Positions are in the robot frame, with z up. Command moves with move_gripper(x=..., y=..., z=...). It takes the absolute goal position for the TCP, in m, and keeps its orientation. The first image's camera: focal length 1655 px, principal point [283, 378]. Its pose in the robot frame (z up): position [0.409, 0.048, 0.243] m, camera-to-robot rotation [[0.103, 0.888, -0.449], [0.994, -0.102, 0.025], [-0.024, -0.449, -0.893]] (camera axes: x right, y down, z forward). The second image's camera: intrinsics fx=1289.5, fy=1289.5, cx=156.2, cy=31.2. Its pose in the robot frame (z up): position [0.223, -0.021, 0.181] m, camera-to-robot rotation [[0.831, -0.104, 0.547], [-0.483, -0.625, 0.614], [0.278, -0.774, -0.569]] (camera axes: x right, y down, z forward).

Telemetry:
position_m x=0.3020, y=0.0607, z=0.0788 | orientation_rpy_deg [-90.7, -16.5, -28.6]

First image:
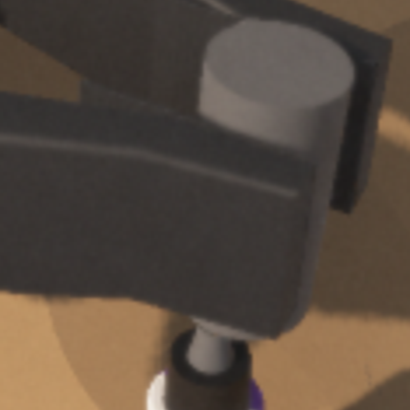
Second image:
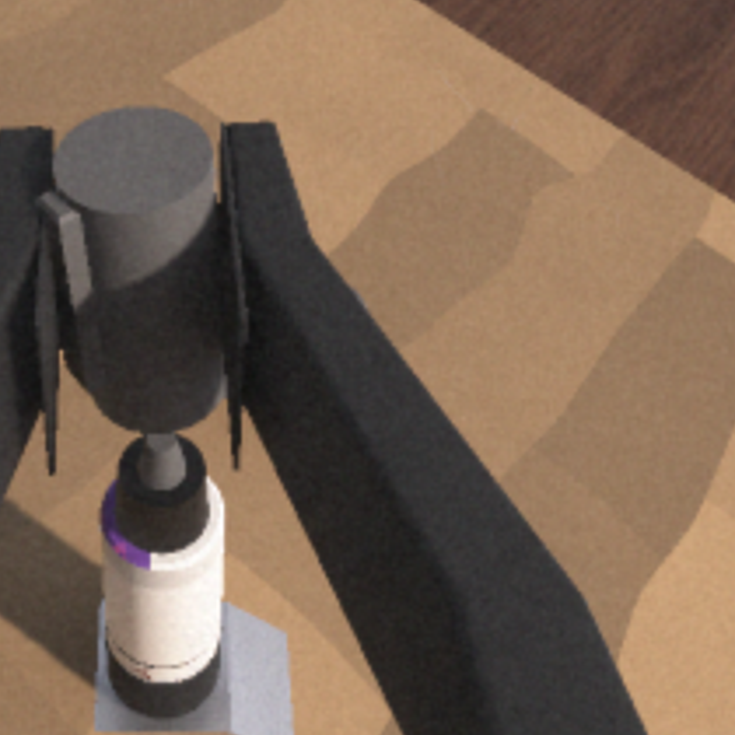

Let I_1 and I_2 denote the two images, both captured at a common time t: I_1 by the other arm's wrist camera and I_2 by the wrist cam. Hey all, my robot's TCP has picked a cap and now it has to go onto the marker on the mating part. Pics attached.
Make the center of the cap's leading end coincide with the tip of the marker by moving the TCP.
move_gripper(x=0.3021, y=0.0564, z=0.0721)
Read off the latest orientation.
[-90.7, -16.5, -28.6]
